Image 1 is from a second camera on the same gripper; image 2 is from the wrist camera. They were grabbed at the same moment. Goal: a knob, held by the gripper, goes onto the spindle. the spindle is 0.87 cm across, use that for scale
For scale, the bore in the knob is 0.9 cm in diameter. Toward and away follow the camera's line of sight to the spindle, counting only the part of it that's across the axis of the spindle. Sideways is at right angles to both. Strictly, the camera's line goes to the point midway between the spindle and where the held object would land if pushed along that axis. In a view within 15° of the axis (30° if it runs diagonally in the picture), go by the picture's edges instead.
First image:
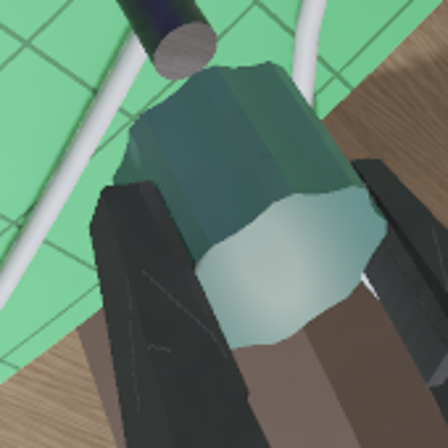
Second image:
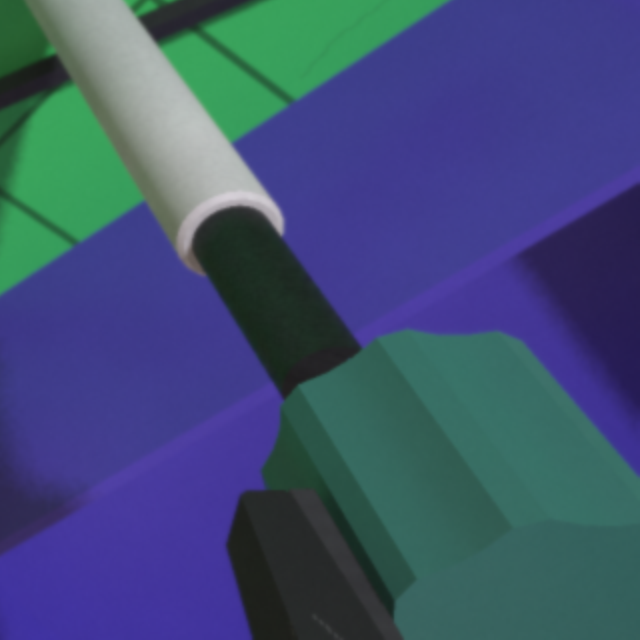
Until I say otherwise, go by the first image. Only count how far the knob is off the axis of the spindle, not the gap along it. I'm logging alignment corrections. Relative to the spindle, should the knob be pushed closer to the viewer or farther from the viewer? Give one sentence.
It should be pushed closer to the viewer.
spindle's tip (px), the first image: (185, 51)
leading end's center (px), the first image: (210, 144)
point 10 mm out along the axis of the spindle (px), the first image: (217, 104)
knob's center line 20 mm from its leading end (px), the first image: (280, 269)
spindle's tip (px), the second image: (328, 382)
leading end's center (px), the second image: (409, 439)
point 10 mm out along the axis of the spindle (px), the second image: (379, 458)
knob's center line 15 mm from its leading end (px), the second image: (503, 577)
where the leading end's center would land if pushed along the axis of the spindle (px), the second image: (344, 347)
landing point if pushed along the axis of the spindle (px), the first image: (173, 79)
